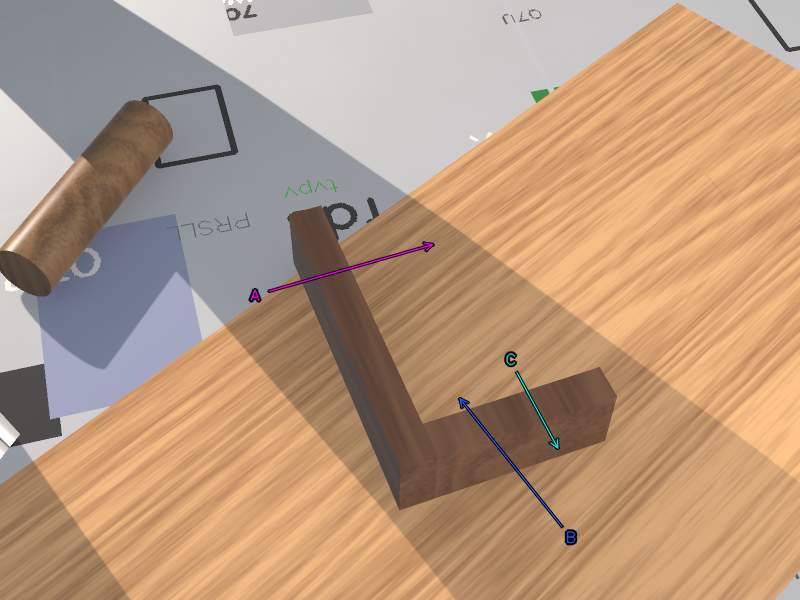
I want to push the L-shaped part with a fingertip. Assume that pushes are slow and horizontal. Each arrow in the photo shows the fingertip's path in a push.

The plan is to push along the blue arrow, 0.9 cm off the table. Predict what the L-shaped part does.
It slides, and turns counterclockwise by about 10° (seen from above).
